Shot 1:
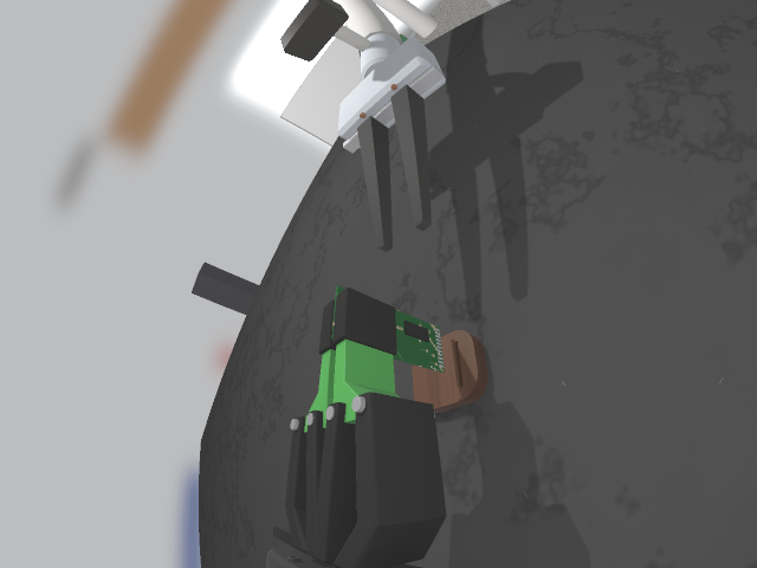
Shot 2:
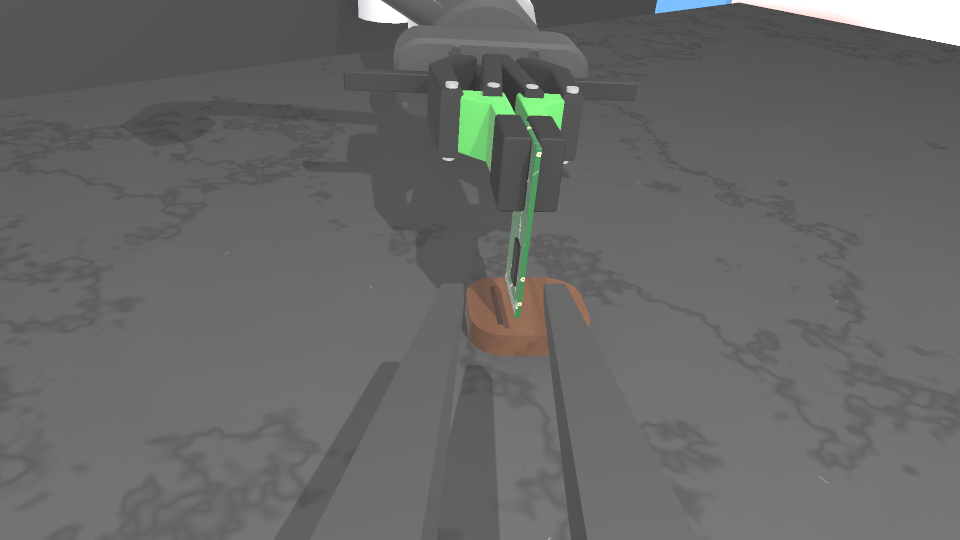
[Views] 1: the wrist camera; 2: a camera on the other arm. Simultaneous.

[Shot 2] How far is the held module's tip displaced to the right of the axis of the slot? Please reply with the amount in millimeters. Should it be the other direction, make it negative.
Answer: 5.4
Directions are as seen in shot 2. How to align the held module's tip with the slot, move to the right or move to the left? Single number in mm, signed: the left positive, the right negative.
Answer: 5.4
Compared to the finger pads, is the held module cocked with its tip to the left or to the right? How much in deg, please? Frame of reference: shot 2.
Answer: Left, 1°
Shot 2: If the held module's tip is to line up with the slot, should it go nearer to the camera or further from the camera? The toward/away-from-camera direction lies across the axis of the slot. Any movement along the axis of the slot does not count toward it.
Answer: Further
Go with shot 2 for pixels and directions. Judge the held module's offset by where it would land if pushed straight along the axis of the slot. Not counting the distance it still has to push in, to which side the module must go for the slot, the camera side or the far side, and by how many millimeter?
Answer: To the far side, 6.5 mm.
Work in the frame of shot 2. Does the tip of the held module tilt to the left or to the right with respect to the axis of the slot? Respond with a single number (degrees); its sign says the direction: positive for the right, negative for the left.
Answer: 0
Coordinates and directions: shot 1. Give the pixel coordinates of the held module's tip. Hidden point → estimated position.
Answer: [441, 349]
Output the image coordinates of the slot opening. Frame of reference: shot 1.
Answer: [458, 363]
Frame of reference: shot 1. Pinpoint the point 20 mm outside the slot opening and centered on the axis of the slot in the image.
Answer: [431, 354]
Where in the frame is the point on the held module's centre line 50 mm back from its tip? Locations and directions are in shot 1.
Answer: [357, 319]
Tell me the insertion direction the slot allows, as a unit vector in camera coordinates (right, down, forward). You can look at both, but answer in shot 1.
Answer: [0.79, 0.37, 0.48]
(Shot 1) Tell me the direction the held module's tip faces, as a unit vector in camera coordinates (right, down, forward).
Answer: [0.80, 0.36, 0.48]
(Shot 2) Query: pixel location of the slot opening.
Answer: [496, 304]
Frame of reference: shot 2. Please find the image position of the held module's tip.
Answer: [512, 298]
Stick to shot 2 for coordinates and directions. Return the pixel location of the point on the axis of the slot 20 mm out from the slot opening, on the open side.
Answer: [500, 258]
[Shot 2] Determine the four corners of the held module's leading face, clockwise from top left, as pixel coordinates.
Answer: [505, 279], [509, 280], [519, 318], [514, 318]
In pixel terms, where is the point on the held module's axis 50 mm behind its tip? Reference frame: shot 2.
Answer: [528, 166]
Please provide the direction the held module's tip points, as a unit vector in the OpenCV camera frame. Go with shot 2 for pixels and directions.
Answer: [-0.08, 0.86, 0.51]
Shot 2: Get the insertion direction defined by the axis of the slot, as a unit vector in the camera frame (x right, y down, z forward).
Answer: [-0.07, 0.85, 0.52]
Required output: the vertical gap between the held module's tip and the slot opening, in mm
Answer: 7.8 mm
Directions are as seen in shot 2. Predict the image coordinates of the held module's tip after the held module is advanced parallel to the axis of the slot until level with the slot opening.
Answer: [510, 316]
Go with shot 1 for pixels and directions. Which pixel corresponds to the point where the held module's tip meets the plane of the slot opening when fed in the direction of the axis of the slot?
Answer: [451, 353]
